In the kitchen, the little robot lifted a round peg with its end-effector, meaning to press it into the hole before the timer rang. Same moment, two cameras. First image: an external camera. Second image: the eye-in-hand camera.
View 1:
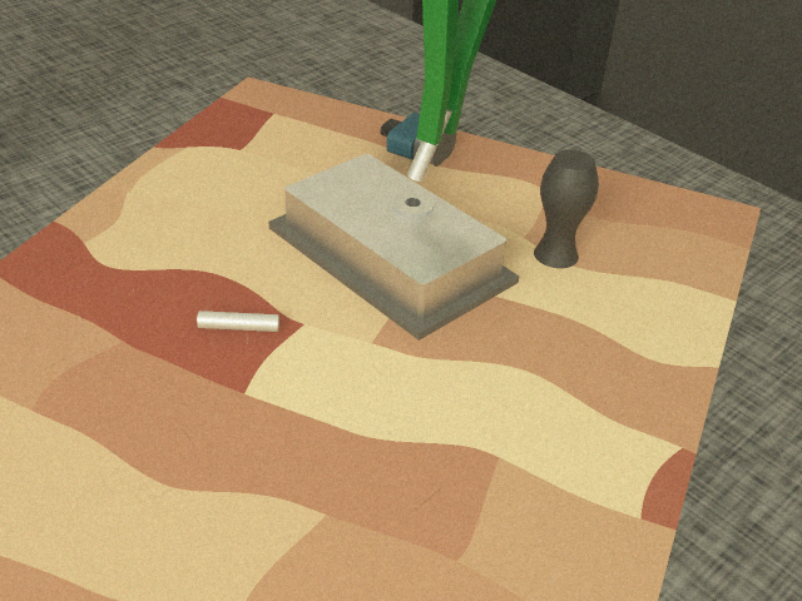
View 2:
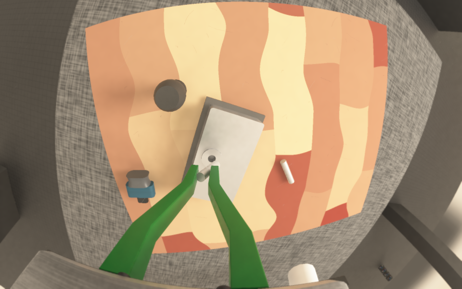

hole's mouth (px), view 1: (412, 202)
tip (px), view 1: (414, 178)
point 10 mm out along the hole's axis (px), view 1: (414, 185)
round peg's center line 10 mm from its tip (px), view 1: (422, 159)
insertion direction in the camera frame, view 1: [-0.05, 0.77, 0.64]
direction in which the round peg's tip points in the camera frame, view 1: [-0.39, 0.85, 0.34]
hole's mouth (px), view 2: (211, 158)
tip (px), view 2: (216, 164)
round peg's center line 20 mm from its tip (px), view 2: (208, 171)
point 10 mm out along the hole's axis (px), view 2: (212, 163)
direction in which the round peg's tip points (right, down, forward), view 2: [0.28, -0.18, 0.94]
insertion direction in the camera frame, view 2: [-0.14, -0.36, 0.92]
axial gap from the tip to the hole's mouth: 16.2 mm
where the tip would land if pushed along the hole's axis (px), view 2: (214, 157)
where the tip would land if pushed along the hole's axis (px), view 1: (412, 206)
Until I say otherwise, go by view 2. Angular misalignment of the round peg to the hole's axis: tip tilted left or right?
right
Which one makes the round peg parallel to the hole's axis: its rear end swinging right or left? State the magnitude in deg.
23° right
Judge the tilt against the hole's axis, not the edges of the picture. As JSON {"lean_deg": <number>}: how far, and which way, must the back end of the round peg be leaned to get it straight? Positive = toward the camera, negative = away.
{"lean_deg": -13}
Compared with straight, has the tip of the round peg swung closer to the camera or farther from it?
farther
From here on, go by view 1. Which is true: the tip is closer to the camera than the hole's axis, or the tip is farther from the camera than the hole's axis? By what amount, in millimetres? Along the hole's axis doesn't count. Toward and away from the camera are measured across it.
3.5 mm closer
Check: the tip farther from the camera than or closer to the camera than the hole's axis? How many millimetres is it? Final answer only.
3.5 mm closer
